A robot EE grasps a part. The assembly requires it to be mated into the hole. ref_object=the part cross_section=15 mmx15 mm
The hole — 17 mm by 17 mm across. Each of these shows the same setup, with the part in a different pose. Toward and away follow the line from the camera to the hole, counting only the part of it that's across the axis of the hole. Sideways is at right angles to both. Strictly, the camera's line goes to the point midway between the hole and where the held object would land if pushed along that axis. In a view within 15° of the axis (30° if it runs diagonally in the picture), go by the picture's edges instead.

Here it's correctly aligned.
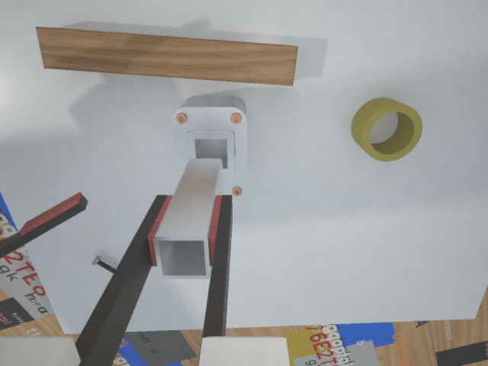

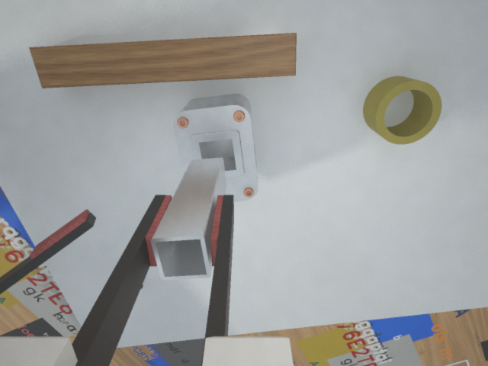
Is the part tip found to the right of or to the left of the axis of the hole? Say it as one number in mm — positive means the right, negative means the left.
-2.0
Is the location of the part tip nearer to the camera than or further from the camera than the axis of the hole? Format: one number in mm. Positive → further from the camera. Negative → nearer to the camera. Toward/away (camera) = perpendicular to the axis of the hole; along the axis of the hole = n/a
1.8
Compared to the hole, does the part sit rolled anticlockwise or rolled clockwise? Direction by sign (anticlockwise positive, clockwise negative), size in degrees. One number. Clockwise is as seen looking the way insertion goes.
-1
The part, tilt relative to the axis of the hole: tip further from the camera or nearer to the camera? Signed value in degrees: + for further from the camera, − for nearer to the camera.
0
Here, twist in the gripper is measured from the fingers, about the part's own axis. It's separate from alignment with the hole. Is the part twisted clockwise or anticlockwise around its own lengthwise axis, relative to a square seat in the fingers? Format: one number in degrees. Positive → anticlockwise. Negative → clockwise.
5
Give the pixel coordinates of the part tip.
[208, 173]
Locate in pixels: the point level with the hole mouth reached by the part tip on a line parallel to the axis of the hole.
[213, 158]

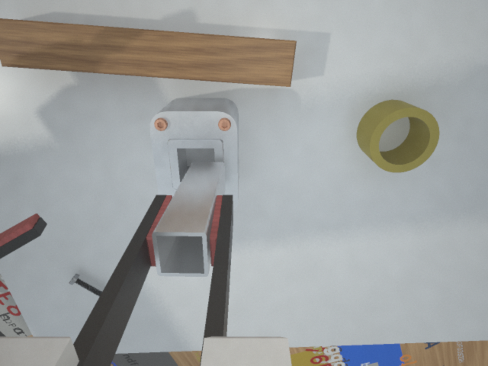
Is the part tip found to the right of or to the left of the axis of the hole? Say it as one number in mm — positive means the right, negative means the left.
6.8
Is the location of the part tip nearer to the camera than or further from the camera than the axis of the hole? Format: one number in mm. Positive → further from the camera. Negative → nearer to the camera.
2.3
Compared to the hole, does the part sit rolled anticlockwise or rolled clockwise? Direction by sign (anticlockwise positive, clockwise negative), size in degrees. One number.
0
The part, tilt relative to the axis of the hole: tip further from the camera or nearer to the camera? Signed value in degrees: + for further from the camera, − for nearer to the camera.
2
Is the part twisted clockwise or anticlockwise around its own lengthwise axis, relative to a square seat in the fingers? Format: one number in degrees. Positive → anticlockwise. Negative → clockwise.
0
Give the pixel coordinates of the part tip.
[208, 177]
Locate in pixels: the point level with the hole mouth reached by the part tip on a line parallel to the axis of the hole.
[209, 174]

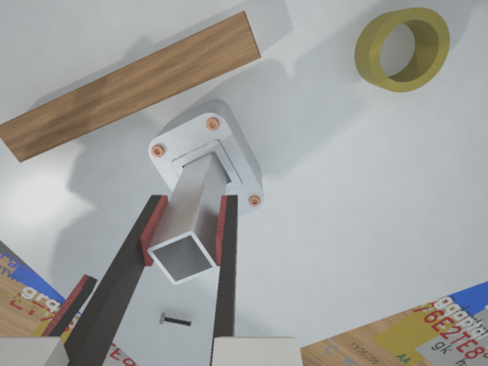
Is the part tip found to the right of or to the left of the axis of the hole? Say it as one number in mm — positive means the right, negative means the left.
-0.7
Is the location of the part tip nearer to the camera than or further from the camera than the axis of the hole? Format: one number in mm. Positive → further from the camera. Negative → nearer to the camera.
-0.3
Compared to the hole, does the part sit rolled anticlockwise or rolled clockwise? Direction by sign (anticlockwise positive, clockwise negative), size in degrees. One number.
0
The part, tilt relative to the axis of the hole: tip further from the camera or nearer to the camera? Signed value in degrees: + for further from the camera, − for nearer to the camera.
0
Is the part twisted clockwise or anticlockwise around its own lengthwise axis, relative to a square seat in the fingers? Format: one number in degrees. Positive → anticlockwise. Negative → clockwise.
26
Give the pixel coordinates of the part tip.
[205, 173]
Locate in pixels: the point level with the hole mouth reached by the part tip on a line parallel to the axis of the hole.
[205, 173]

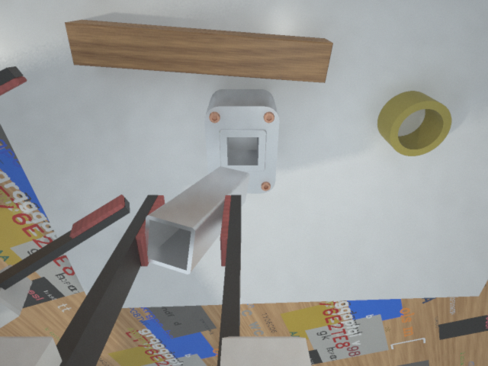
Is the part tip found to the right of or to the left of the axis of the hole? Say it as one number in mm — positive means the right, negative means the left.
-4.9
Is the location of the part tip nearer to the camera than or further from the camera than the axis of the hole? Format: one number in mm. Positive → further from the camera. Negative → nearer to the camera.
1.7
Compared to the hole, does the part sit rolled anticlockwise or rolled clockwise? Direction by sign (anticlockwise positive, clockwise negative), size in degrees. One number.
-7
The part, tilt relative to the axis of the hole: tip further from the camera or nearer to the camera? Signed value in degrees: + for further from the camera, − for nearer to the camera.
14
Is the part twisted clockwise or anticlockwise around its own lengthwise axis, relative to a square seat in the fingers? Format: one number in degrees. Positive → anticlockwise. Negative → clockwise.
-9
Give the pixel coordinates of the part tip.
[231, 184]
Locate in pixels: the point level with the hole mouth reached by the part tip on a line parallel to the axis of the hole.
[233, 154]

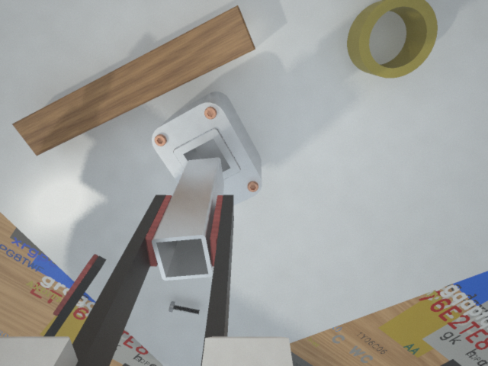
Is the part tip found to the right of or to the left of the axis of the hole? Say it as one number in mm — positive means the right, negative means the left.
1.8
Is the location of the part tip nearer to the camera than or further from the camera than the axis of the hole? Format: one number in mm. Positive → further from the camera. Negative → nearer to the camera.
1.6
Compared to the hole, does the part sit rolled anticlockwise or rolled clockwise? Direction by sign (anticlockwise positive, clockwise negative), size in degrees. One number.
-22
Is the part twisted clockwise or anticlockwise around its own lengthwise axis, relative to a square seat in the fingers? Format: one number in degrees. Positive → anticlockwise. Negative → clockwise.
6
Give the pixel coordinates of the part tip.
[206, 174]
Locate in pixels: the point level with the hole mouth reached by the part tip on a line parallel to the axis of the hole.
[209, 165]

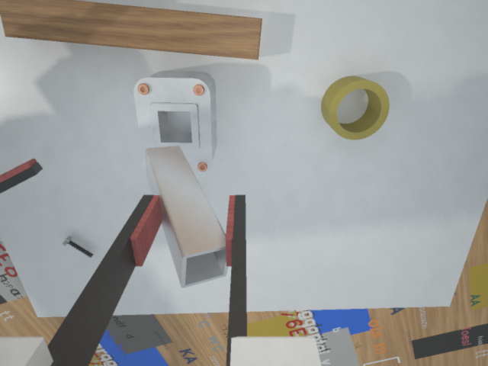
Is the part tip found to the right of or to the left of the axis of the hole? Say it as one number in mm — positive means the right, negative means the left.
1.2
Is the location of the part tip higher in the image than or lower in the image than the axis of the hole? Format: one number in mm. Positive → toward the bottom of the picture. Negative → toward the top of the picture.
6.1
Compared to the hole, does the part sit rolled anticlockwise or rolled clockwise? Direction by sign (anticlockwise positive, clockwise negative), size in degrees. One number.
-5
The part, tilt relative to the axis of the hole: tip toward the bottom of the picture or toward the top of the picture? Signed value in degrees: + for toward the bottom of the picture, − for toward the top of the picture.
-13
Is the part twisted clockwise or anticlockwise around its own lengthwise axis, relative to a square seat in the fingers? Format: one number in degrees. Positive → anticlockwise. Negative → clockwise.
-9
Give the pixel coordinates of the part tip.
[163, 161]
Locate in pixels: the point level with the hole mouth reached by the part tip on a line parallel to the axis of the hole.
[178, 138]

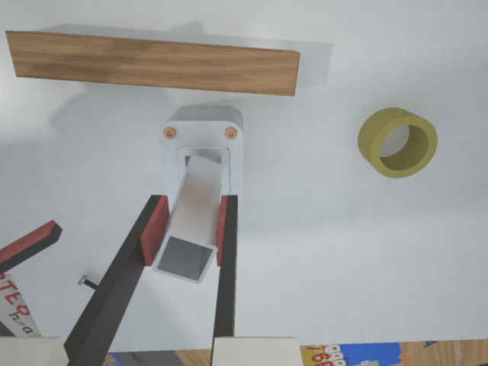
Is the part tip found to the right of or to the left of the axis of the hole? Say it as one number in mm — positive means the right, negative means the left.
-0.7
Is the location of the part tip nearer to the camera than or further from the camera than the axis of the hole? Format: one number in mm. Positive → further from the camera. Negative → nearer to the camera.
-2.5
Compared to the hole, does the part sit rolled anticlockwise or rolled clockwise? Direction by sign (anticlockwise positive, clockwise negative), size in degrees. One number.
-24
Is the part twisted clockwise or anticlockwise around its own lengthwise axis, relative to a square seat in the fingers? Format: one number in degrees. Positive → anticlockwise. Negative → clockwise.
-24
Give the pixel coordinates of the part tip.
[201, 173]
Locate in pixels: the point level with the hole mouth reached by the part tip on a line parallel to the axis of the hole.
[203, 167]
